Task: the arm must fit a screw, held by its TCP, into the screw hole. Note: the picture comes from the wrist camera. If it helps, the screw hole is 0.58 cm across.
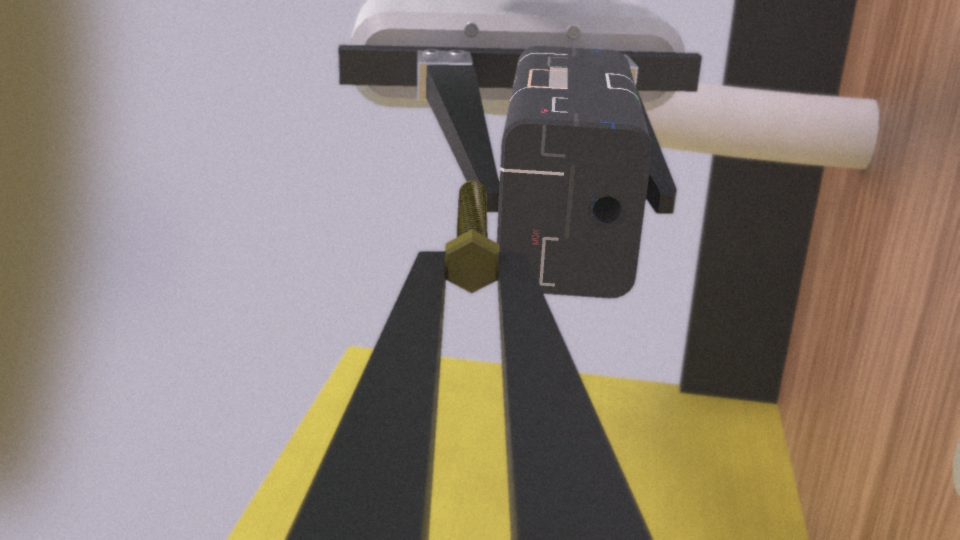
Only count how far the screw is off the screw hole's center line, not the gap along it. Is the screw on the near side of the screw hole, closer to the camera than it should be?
Yes
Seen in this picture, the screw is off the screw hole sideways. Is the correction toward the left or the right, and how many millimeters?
Toward the right, 25.8 mm
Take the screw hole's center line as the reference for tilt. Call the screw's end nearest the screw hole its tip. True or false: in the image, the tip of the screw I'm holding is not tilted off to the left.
False
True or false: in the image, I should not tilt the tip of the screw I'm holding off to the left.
True
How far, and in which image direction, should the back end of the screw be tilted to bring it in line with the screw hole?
5° to the left
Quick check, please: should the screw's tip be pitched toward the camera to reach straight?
Yes
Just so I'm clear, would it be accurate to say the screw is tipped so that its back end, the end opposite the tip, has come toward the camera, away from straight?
Yes
